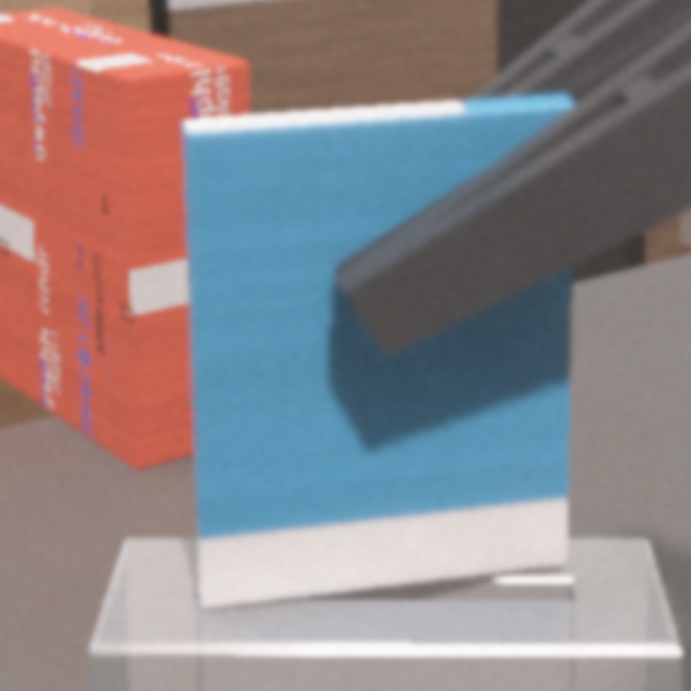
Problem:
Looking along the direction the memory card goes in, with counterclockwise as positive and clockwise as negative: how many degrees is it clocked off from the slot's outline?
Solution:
11.7°
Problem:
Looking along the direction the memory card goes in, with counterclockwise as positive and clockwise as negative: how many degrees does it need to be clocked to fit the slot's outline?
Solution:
-11.7°
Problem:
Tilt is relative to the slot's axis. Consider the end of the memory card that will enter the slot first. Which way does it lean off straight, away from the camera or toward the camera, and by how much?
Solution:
Away from the camera, 5.0°
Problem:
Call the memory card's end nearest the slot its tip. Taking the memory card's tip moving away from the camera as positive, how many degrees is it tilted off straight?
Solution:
5.0°
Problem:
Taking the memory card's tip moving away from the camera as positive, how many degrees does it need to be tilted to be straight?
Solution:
-5.0°
